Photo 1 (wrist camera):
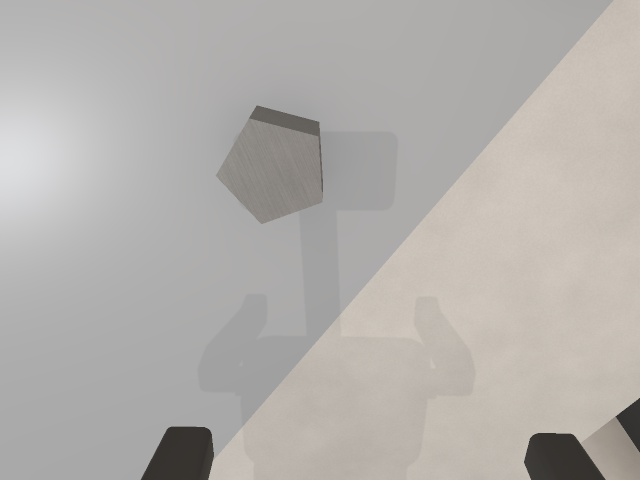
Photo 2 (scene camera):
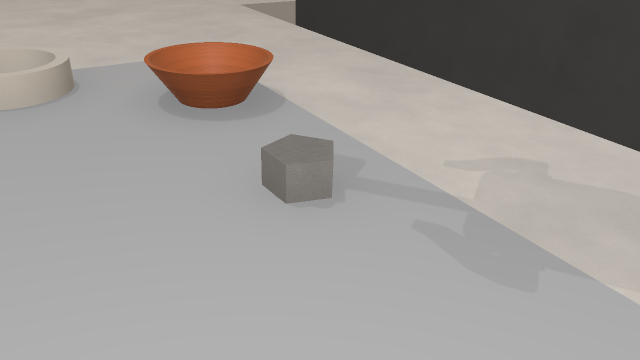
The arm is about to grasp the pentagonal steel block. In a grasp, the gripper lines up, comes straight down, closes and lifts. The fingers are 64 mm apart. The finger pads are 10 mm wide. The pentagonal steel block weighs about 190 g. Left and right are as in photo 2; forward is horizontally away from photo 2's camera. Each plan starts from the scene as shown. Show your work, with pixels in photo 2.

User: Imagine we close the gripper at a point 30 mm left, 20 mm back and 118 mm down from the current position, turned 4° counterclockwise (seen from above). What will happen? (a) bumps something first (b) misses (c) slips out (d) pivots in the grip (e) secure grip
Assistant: Open fingertips: [282, 203] and [323, 152]
Their height above the table: 8 mm
Way in: clear.
The fingers overlap it by 14 mm from their tips.
Width at the pads: 38 mm
Once gripped, the pads press on it about 5° from head-on.
Weight: about 190 g
Center of mass: [300, 167], 3 mm horizontally from the middle of where it's gripped
The pads can hold that.
Answer: e

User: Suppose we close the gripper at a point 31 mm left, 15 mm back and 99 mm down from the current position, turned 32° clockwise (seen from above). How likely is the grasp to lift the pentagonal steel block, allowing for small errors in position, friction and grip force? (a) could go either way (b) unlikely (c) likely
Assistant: Open fingertips: [250, 152] and [350, 127]
Their height above the table: 27 mm
Way in: clear.
Between the pads: nothing. They close 4 mm short of it.
Answer: b

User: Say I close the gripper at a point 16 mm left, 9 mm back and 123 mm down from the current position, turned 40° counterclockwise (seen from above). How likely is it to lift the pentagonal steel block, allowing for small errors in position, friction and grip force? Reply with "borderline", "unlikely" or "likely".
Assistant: Open fingertips: [314, 151] and [350, 201]
Their height above the table: 3 mm
Way in: clear.
The fingers overlap it by 19 mm from their tips.
They meet a corner or a slope.
That's too steep for friction to hold.
Answer: unlikely

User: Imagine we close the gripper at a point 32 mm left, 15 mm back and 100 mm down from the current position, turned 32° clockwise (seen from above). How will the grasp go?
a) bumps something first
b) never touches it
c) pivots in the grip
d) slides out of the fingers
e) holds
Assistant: Open fingertips: [248, 153] and [349, 128]
Their height above the table: 26 mm
Way in: clear.
Between the pads: nothing. They close 4 mm short of it.
Answer: b

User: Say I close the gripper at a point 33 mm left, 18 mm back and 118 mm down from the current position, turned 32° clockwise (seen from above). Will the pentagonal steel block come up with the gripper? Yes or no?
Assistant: Open fingertips: [248, 189] and [347, 161]
Their height above the table: 7 mm
Way in: clear.
The fingers overlap it by 15 mm from their tips.
Width at the pads: 38 mm
Once gripped, the pads press on it head-on.
Weight: about 190 g
Center of mass: [300, 167], 2 mm horizontally from the middle of where it's gripped
The pads can hold that.
Answer: Yes

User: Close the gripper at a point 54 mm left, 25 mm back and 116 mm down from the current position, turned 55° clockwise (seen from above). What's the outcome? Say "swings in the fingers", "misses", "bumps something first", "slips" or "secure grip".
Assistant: Open fingertips: [197, 179] and [318, 170]
Their height above the table: 10 mm
Way in: a finger hits the pentagonal steel block at [320, 153].
Answer: bumps something first
